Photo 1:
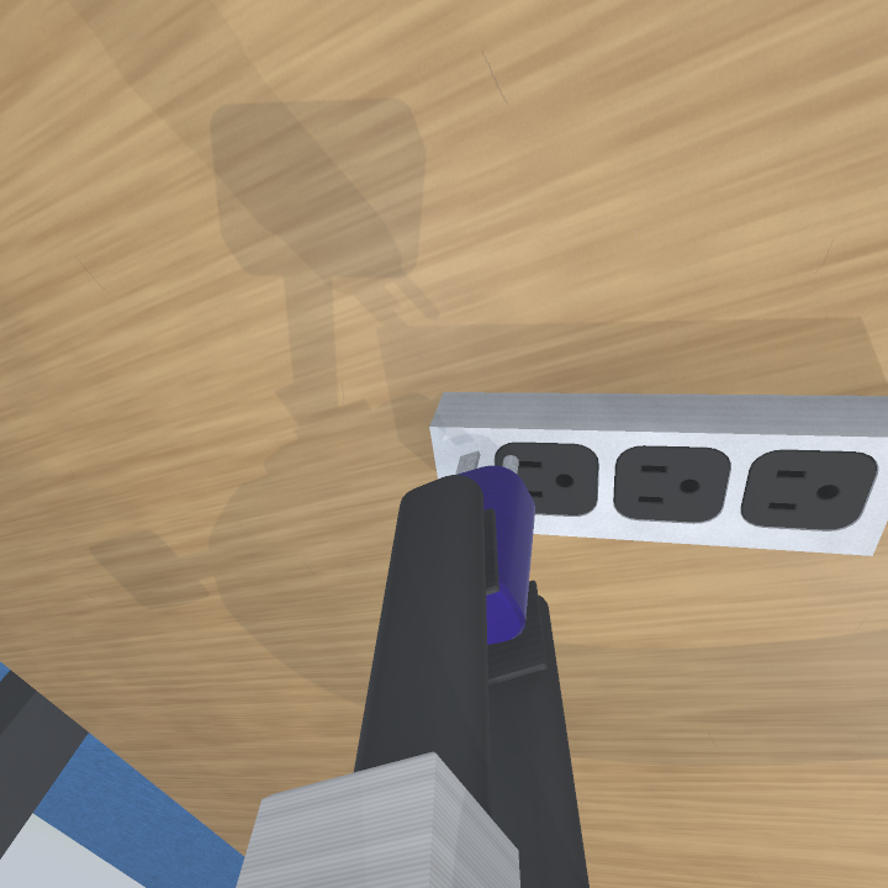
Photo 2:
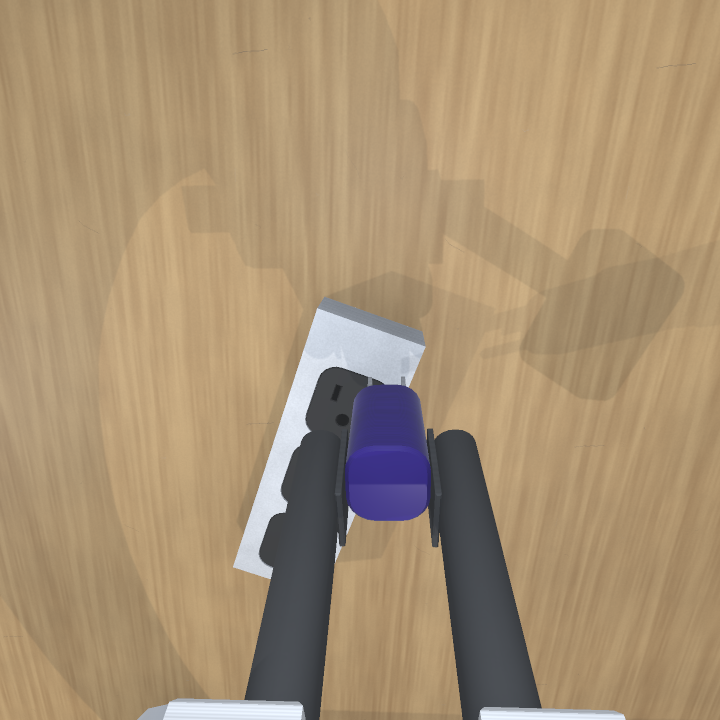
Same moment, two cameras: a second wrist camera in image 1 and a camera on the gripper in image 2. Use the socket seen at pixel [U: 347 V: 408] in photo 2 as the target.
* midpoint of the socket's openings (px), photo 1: (546, 480)
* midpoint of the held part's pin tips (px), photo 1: (493, 465)
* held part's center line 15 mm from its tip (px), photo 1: (488, 496)
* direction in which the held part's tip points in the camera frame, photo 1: [0.18, -0.56, 0.81]
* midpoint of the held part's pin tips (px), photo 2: (386, 395)
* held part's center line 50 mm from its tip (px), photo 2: (387, 469)
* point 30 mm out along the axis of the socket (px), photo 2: (339, 444)
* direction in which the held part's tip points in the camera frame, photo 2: [0.05, -0.37, 0.93]
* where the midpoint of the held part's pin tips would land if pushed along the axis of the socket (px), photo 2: (387, 387)
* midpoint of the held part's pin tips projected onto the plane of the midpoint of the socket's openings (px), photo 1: (497, 449)

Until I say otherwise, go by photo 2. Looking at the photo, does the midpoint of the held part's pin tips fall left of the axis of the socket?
no

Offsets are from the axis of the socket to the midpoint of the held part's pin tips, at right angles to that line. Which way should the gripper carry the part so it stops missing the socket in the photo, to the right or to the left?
It should carry it to the left.

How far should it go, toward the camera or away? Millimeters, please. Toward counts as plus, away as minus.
-12.0 mm

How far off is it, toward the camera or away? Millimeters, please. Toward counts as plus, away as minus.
+12.0 mm

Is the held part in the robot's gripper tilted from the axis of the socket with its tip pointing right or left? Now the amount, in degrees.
left, 1.2 degrees

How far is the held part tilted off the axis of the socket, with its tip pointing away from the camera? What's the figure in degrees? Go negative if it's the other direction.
-2.2

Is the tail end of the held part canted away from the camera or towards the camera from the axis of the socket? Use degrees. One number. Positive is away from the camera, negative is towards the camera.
2.2

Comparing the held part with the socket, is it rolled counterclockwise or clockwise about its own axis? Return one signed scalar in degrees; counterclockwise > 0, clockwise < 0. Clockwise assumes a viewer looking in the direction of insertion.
20.9

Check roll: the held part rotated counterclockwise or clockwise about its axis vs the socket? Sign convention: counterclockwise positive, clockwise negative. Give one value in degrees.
20.9

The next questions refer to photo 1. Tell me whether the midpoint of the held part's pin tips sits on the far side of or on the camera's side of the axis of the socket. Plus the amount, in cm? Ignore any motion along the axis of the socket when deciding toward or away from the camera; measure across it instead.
camera's side, 0.94 cm

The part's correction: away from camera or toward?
Away from the camera.

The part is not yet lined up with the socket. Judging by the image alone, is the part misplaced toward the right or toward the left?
Toward the left

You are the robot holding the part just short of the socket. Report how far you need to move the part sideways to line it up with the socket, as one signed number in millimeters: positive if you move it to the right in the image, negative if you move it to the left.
+17.1 mm
